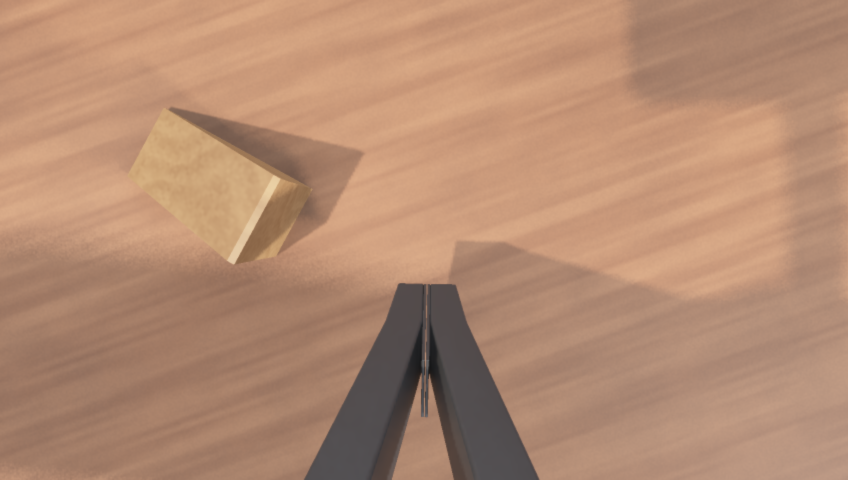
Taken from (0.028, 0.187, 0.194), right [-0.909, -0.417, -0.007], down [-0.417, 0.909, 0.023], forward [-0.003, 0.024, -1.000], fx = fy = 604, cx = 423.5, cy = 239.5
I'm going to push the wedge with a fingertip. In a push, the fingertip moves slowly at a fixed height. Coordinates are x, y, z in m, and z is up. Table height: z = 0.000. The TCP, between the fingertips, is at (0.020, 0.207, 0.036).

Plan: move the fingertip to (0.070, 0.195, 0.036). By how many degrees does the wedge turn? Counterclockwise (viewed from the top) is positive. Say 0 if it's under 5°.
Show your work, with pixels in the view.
The push goes from (426, 309) to (269, 187).
In the view, it goes mostly left.
The center of mass is at (228, 191). Projected to the push's height, it's at (200, 187).
The push's line passes above the center of mass.
Pushing left, above the center of mass, turns it counterclockwise.
Answer: 17
